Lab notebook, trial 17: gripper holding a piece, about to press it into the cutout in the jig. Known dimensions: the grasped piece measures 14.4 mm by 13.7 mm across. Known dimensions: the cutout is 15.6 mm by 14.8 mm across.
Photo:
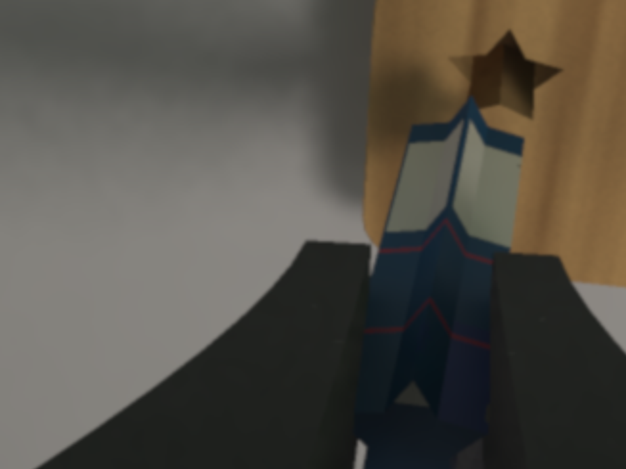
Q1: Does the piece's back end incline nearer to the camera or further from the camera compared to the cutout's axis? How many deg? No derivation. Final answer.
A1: 8 degrees nearer
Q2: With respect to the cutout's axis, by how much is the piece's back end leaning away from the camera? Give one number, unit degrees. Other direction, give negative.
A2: -8
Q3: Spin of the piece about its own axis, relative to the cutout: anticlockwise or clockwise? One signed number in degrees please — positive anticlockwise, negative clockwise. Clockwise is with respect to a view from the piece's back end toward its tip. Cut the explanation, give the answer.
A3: 2
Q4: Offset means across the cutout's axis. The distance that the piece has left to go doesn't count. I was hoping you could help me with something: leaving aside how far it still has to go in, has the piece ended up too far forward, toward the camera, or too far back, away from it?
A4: back
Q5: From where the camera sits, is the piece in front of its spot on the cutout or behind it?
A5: behind
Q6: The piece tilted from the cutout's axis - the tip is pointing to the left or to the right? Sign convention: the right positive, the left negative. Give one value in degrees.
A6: 3
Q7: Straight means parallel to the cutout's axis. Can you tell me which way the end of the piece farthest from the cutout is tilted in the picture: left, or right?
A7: Left
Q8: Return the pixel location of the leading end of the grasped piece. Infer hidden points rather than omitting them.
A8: (466, 146)
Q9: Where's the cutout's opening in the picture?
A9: (503, 78)
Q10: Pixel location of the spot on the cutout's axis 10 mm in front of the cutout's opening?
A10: (500, 125)
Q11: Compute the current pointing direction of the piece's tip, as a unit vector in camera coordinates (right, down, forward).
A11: [0.12, -0.50, 0.86]
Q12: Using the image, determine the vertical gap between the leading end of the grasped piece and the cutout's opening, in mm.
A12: 11.3
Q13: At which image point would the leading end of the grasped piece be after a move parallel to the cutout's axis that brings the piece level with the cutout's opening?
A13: (472, 92)
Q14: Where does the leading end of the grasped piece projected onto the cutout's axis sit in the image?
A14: (499, 132)
